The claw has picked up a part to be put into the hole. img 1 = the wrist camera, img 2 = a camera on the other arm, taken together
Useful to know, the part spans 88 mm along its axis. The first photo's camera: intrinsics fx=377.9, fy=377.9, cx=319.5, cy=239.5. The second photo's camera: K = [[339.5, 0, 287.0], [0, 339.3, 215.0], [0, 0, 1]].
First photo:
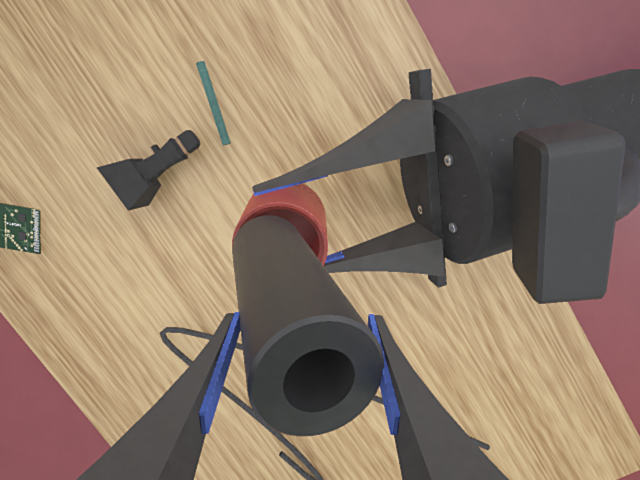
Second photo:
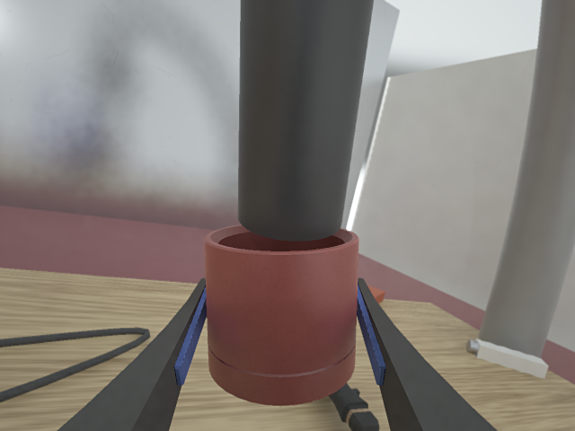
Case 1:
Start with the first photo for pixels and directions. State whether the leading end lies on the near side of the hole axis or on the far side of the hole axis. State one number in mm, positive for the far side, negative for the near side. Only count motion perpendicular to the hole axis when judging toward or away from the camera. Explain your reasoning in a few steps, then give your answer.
The first photo: leading end at (267, 249), hole at (280, 248)
The second photo: leading end at (289, 217), hole at (281, 234)
Let g be the gap along the axis, d the offset away from the first photo's camera, and s the offset to the right in the first photo
s ≈ -4.9 mm
In the first photo it looks 1.5 mm out along the axis: 0.44 g + 0.9 d + 0.03 s = 1.5
In the second photo it looks 4.8 mm out along the axis: 0.98 g + 0.09 d - 0.17 s = 4.8
Solving: g = 4.1 mm, d = -0.2 mm
So: -0.2
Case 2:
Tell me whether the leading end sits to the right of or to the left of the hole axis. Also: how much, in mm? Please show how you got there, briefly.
Leading end at (267, 249), hole at (280, 248)
Gap along the axis ≈ 4.1 mm
Pushed straight in, it lands at (269, 245)
Its miss has a component of 11.4 px left
Scale that way ≈ 2.32 px/mm
Offset = 11.4 / 2.32 = 4.9 mm
So: 4.9 mm left
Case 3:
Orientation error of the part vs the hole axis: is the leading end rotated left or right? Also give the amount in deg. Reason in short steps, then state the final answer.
Leading end at (267, 249)
50 mm back along its center line: (288, 301)
If it were straight, that would be at (249, 321)
The difference has a component of 33.5 px right
At about 3.33 px/mm, that's 33.5 / 3.33 = 10.1 mm
Its tail end leans asin(10.1 / 50) = 12° that way, so its leading end points left
So: 12 deg left
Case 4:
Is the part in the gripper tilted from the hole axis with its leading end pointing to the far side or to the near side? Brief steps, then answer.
Leading end at (267, 249)
50 mm back along its center line: (288, 301)
If it were straight, that would be at (249, 321)
The difference has a component of 23.8 px to the near side
At about 2.76 px/mm, that's 23.8 / 2.76 = 8.6 mm
Its tail end leans asin(8.6 / 50) = 10° that way, so its leading end points to the far side
So: Far side
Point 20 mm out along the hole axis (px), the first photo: (275, 270)
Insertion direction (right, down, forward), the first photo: [-0.01, -0.41, 0.91]
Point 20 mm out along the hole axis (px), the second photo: (281, 160)
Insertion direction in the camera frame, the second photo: [0.00, 0.99, 0.14]
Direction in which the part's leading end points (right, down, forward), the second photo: [-0.07, 0.92, 0.39]
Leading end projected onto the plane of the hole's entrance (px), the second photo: (289, 231)
